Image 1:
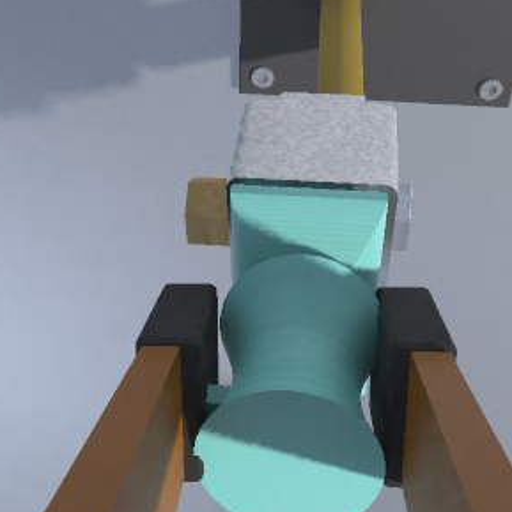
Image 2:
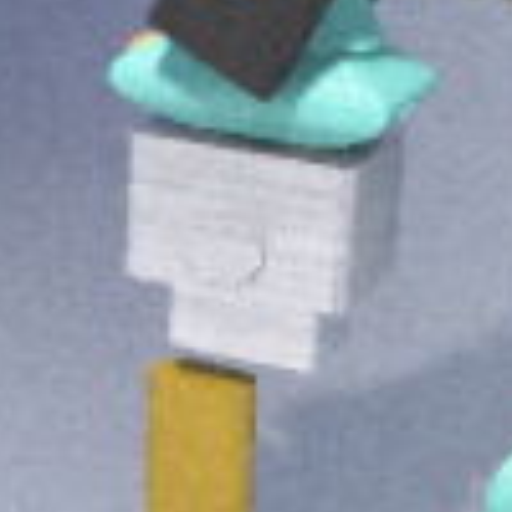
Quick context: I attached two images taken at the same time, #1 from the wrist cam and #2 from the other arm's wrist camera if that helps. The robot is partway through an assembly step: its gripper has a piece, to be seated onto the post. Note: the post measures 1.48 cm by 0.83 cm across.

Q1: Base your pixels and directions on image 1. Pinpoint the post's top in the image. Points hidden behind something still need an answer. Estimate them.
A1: [339, 162]
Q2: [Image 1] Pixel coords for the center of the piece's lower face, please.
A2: [320, 146]
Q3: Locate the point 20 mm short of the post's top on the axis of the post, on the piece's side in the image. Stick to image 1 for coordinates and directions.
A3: [338, 238]
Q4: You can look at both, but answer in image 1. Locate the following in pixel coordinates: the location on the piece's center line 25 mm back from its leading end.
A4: [310, 248]
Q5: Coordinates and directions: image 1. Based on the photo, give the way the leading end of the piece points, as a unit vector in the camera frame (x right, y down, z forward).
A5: [0.11, -0.71, 0.69]
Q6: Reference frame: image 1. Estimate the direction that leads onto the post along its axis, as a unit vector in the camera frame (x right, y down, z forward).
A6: [0.07, -0.72, 0.70]
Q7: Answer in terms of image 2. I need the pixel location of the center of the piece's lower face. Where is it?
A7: [258, 343]
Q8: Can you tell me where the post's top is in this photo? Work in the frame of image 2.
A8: [202, 376]
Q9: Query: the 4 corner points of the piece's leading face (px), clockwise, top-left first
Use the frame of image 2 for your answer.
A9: [166, 346], [208, 312], [348, 340], [311, 375]
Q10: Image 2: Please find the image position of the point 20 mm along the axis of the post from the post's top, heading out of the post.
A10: [207, 232]
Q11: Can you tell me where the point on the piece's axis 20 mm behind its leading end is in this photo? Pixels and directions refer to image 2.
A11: [266, 196]
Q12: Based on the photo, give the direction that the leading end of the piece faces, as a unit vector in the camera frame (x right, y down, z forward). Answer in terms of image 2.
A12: [-0.05, 0.93, 0.36]
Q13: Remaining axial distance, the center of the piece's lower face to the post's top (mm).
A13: 5 mm
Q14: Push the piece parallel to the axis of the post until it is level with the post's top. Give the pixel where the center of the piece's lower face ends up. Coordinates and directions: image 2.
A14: [256, 375]
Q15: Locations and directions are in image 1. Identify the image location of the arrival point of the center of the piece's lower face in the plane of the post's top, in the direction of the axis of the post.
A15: [321, 130]
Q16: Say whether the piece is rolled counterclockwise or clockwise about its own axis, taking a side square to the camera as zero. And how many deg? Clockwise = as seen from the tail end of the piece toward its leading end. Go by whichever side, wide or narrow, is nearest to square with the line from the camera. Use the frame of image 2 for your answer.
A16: 20.8 degrees clockwise
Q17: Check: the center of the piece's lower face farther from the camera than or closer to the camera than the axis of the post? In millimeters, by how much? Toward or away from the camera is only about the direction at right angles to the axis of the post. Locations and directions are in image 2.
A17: 1 mm farther
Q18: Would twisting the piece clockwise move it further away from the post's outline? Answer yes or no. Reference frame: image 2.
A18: No
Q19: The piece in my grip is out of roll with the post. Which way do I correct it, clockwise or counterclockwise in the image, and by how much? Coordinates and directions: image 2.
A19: Clockwise, by 2.2°.
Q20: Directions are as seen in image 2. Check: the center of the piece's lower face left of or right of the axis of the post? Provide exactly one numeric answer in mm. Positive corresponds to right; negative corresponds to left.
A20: 7
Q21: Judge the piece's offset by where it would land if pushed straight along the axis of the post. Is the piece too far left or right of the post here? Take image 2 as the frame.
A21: right
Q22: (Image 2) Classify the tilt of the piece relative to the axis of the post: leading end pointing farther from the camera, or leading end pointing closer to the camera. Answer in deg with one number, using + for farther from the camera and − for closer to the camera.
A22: -2.1
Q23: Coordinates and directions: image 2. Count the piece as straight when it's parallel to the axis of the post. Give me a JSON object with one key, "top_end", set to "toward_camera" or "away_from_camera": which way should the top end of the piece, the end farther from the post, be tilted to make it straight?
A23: {"top_end": "toward_camera"}
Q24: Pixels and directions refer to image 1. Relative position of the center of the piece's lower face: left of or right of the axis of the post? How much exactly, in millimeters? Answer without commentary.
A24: 3 mm left
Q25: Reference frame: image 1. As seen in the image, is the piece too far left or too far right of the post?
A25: Too far left
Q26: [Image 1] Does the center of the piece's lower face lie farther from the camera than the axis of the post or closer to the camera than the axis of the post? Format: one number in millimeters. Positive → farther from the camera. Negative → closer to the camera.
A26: -6
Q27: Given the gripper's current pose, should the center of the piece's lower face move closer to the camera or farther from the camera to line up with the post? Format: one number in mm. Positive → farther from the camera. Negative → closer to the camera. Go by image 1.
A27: 6
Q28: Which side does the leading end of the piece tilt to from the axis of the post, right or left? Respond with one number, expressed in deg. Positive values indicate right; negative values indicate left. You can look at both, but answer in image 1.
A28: 2.3
